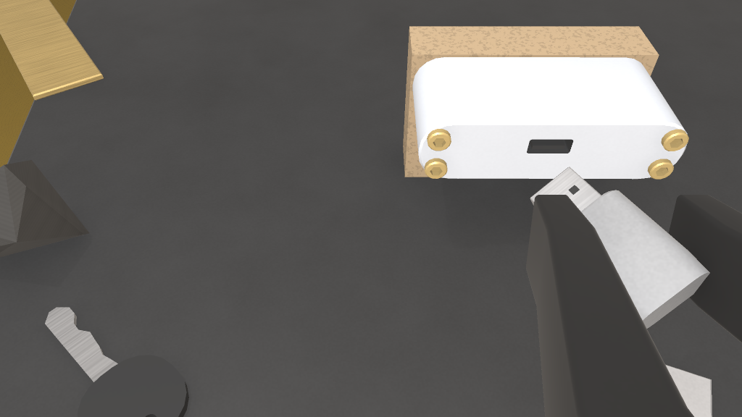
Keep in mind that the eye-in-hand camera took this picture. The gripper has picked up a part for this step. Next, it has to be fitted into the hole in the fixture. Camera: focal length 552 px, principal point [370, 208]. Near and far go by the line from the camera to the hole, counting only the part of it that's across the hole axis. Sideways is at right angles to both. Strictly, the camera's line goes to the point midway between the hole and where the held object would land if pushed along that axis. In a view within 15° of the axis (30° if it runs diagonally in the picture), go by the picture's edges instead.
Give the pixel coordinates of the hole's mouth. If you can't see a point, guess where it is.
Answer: [549, 146]
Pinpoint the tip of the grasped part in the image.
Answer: [550, 186]
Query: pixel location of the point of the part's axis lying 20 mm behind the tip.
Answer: [610, 242]
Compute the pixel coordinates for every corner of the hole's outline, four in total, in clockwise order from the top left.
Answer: [529, 139], [573, 139], [569, 153], [526, 153]
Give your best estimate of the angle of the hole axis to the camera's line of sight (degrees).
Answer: 42
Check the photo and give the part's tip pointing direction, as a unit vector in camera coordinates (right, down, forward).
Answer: [-0.47, -0.65, 0.60]
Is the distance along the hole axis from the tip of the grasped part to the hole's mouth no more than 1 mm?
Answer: no
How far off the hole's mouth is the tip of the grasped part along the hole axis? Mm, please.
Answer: 28.7 mm
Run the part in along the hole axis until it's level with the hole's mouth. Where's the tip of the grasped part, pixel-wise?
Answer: [527, 116]
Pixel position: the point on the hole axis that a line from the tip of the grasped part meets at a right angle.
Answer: [574, 217]
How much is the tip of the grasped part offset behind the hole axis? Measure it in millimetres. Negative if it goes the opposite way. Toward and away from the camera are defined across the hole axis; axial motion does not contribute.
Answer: -13.7
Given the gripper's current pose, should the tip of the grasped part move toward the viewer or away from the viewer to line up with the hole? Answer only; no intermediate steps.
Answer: away
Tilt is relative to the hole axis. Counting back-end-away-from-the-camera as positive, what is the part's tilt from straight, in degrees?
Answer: 15 degrees
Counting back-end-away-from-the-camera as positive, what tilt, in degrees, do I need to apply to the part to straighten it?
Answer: -15 degrees
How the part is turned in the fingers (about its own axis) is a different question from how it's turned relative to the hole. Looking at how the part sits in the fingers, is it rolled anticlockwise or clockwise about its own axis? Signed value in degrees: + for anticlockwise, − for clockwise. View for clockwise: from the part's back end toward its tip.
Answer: 30
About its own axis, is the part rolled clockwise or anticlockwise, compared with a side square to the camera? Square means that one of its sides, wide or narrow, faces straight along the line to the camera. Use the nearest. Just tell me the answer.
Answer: clockwise
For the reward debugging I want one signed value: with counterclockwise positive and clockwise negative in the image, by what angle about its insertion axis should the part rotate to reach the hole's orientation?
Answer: -31°
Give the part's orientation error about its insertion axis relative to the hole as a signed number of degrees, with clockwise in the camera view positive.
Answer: -31°
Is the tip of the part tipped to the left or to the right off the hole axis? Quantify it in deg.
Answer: 24° left
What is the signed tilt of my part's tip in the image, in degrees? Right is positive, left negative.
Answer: -24°
